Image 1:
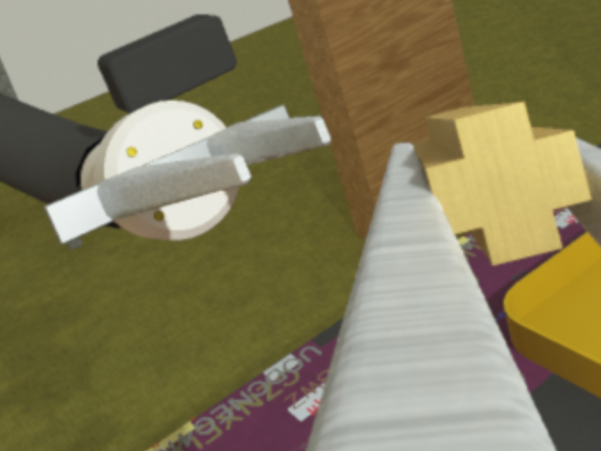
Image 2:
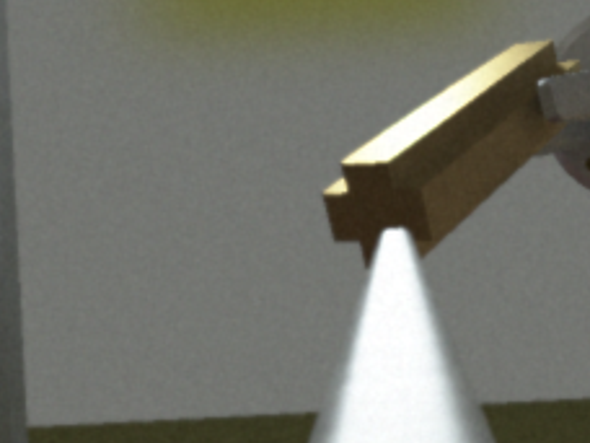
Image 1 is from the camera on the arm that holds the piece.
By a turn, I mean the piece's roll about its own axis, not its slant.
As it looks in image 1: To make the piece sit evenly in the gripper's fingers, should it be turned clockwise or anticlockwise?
Clockwise

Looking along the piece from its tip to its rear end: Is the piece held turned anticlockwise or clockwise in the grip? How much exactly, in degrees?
9.7° clockwise

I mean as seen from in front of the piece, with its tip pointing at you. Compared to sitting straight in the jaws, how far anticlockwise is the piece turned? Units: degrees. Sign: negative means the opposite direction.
-9.7

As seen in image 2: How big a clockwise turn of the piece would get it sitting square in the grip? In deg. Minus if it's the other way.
-9.7
